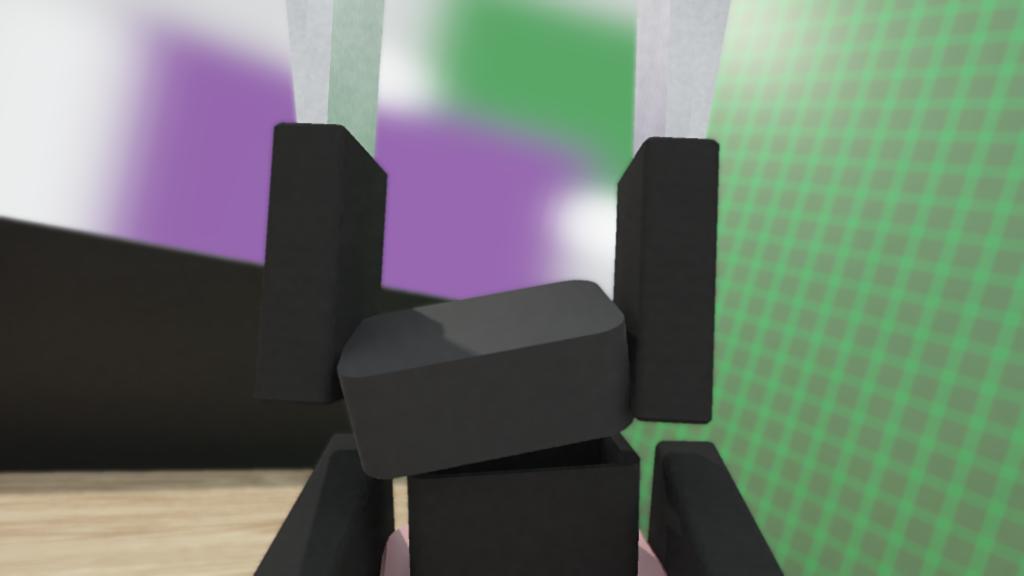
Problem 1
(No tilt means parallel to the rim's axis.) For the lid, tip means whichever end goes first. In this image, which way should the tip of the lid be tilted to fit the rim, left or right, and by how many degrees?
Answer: Left, 8 degrees
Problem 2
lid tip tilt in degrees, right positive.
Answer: 8
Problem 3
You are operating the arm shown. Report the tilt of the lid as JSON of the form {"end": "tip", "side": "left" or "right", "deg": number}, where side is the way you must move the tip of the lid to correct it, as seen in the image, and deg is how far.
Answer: {"end": "tip", "side": "left", "deg": 8}
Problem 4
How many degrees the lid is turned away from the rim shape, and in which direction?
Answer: 2° clockwise
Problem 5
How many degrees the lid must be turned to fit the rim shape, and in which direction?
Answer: 2° counterclockwise
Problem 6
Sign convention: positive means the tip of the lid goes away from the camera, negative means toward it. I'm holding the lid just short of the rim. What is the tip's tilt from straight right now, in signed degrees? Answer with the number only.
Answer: 9
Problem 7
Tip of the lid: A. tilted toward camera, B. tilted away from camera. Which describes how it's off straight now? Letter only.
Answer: B
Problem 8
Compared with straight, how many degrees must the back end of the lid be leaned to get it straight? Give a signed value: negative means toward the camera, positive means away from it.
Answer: +9°
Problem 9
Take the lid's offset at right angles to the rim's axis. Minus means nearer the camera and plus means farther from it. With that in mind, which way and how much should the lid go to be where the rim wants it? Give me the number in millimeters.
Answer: +2.7 mm
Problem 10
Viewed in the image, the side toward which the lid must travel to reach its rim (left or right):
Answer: Right
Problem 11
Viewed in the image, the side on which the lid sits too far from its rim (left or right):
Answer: Left
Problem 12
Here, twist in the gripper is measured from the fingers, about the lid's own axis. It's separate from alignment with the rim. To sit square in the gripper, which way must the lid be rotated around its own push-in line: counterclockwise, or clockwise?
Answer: It must be rotated clockwise, by 9 degrees.
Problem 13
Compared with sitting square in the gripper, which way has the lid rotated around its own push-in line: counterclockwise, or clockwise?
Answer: It has rotated counterclockwise, by 9 degrees.
